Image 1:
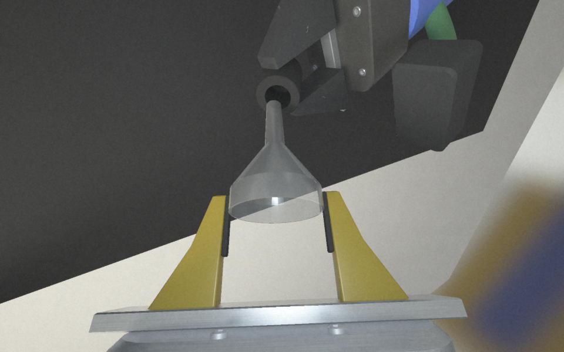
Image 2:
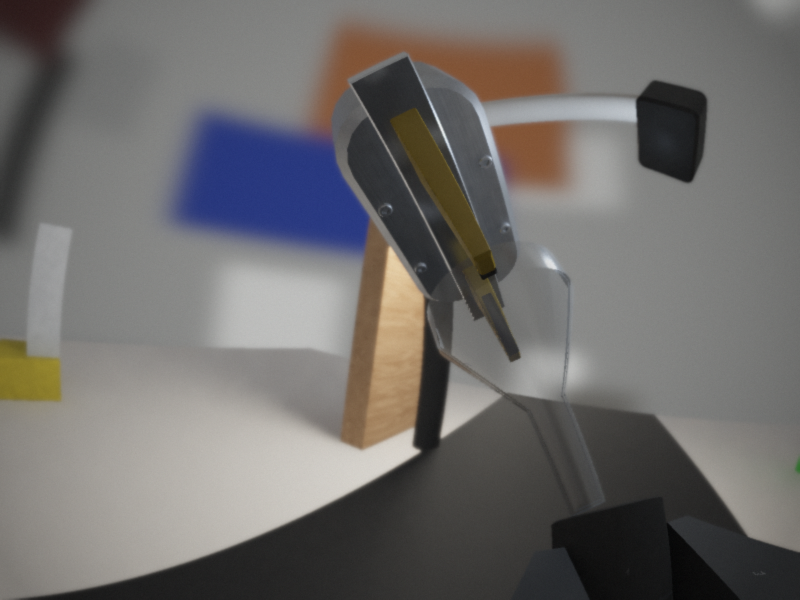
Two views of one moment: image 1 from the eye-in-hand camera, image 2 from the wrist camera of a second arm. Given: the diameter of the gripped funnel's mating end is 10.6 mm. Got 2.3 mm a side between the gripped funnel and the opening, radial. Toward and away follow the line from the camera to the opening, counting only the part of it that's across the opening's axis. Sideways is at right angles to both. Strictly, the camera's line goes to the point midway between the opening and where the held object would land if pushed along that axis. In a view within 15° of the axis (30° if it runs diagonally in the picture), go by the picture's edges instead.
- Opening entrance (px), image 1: (277, 97)
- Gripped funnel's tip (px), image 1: (273, 105)
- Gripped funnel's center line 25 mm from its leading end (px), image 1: (274, 141)
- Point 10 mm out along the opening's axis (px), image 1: (275, 107)
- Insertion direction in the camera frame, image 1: [0.11, -0.77, 0.63]
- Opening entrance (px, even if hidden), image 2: (607, 512)
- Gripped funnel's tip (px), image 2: (588, 508)
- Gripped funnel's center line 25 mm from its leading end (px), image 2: (551, 415)
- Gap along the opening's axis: 2.1 mm
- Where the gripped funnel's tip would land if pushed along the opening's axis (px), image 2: (589, 517)
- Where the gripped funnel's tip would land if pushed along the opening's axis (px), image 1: (274, 103)
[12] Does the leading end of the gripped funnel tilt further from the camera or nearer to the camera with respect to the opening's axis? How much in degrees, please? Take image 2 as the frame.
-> Further, 10 deg
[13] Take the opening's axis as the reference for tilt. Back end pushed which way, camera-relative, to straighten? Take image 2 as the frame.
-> Away from the camera.
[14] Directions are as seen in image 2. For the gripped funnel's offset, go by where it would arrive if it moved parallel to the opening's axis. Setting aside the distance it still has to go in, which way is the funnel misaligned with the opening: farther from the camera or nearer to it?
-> Farther
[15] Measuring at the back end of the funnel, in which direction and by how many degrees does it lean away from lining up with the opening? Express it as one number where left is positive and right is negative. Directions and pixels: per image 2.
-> +13°
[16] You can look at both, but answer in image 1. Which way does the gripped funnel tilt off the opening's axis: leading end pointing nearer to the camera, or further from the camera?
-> Nearer
